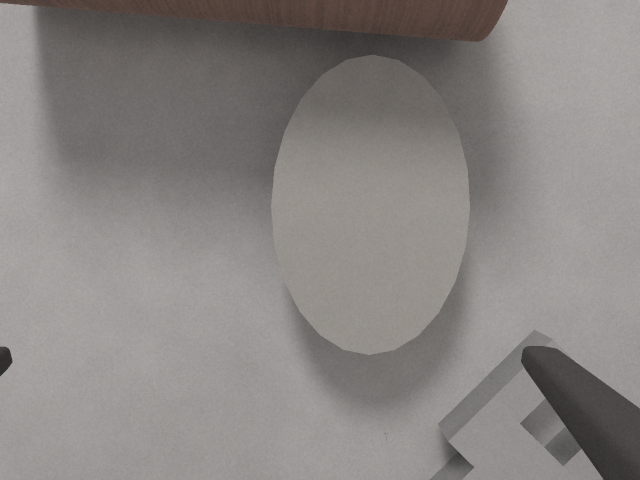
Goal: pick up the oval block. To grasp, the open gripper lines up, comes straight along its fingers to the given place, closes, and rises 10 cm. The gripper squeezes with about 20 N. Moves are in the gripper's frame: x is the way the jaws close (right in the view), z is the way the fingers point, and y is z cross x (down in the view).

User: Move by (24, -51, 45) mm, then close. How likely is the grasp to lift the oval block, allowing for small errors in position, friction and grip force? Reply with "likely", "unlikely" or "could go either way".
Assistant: could go either way

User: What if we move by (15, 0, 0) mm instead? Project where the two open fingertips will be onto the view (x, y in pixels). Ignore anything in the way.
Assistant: (87, 355) and (595, 355)

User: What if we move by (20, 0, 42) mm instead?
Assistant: (173, 276) and (524, 276)
